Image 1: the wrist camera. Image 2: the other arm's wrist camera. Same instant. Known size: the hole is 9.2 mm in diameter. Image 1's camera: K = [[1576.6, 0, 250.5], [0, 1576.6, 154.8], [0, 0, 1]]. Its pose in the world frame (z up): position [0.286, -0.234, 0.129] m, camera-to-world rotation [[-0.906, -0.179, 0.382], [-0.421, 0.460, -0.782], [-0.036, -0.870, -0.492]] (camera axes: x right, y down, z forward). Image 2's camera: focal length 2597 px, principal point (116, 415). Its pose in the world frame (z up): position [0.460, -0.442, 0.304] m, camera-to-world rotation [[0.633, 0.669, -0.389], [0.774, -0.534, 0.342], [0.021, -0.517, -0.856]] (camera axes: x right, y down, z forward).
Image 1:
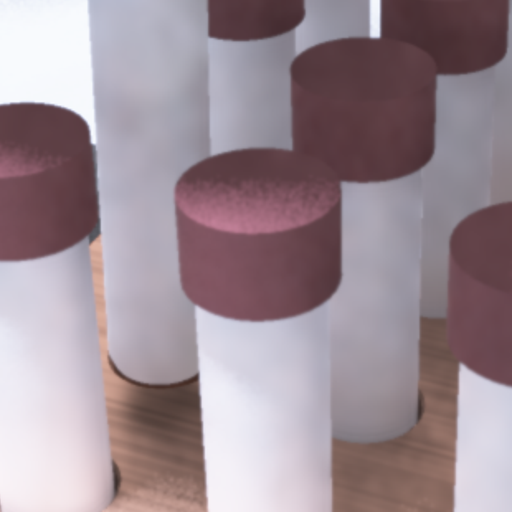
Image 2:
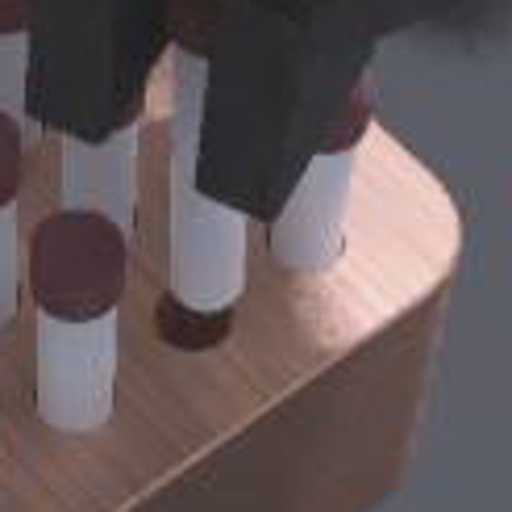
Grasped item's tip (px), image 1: (161, 355)
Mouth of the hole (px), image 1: (165, 352)
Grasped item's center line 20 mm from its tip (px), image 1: (153, 138)
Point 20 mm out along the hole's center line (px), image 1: (149, 142)
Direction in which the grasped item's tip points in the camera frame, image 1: [0.00, 0.87, 0.49]
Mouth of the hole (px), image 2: (193, 316)
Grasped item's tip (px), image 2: (206, 284)
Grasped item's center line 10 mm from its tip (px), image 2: (208, 233)
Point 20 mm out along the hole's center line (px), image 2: (201, 215)
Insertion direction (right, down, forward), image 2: [-0.02, 0.52, 0.86]
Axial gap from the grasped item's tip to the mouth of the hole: 2.2 mm
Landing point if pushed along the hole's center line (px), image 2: (205, 295)
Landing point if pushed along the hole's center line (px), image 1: (163, 377)
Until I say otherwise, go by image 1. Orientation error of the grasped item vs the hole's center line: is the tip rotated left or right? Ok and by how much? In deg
2 degrees left
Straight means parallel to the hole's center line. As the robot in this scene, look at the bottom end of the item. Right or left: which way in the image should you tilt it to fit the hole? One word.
right
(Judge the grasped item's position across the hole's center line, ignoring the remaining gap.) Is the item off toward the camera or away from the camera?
toward the camera
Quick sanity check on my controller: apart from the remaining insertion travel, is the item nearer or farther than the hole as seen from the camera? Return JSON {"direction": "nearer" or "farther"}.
{"direction": "nearer"}
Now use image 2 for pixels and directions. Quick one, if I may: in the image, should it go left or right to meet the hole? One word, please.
left
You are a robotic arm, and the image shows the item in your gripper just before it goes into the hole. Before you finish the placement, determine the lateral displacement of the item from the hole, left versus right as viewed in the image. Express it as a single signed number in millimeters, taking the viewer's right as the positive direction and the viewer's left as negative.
+1.2 mm
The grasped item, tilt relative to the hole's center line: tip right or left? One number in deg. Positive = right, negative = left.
2
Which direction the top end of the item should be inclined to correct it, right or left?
It should be inclined to the right.
